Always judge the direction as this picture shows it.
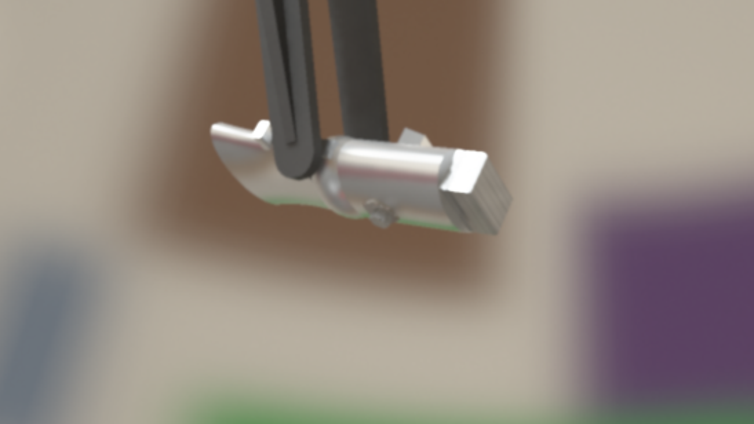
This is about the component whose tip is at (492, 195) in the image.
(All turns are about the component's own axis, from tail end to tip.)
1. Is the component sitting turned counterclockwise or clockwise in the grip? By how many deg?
27° clockwise
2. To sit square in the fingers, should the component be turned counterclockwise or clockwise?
counterclockwise
